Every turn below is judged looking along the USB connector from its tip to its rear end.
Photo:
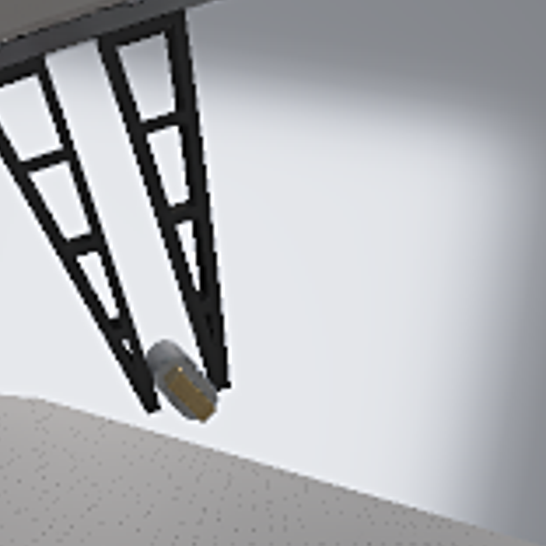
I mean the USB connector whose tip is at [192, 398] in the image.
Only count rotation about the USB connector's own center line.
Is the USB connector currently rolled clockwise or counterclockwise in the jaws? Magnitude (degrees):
26 deg counterclockwise
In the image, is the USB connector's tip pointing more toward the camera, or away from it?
toward
